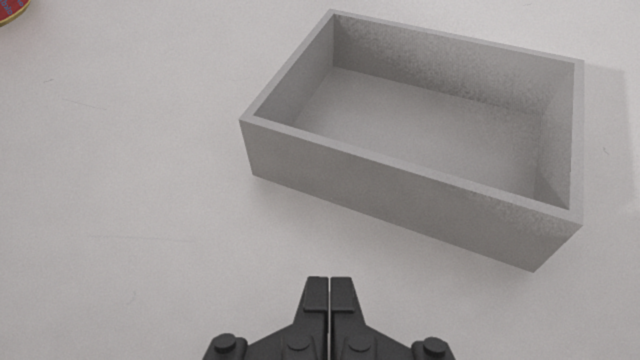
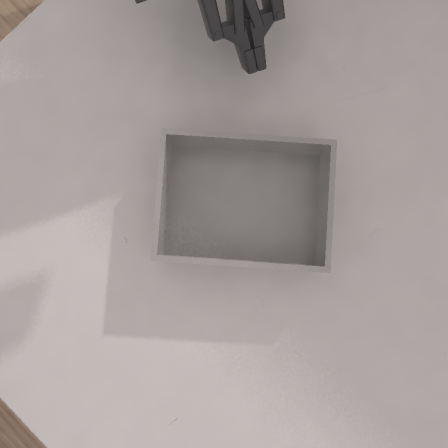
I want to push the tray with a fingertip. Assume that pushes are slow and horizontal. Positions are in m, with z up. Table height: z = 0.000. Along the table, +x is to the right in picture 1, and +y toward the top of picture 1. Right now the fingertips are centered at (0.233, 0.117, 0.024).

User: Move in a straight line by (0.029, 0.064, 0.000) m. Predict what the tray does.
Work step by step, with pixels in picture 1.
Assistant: The push goes from (329, 313) to (401, 149).
In picture 1, it goes mostly up.
The center of mass is at (412, 127). Projected to the push's height, it's at (417, 107).
The push's line passes through the center of mass.
Pushing up, through the center of mass, slides it with almost no turn.
Answer: It slides along with almost no turn.

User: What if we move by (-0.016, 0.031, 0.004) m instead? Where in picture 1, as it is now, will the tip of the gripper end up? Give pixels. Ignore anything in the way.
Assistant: (279, 214)

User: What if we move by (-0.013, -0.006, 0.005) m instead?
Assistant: (282, 327)
